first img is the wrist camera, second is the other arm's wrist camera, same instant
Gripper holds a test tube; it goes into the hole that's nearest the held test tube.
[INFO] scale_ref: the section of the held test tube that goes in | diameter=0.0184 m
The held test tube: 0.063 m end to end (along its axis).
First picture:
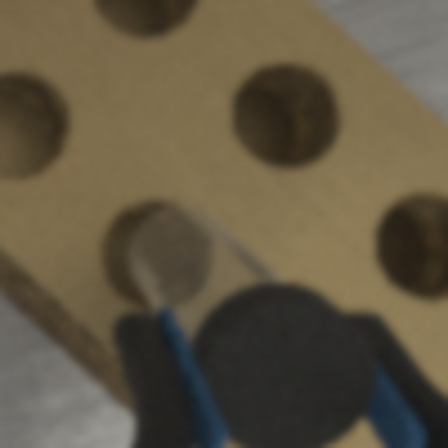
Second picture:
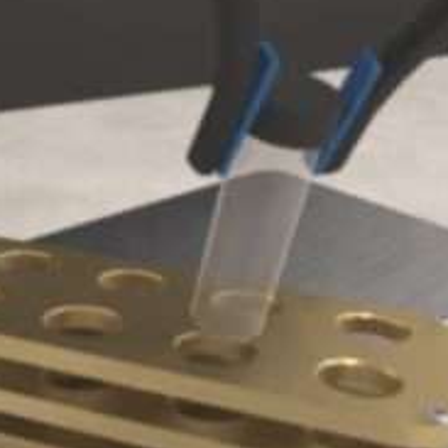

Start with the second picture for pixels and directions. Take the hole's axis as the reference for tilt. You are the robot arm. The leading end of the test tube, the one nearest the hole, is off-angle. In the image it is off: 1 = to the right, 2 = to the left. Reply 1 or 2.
2

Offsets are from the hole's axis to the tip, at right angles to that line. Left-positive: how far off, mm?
-1.9 mm

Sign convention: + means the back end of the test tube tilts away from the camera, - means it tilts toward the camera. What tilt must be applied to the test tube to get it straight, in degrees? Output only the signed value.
+17

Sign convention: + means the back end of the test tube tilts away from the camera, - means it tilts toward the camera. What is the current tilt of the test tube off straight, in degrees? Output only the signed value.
-17
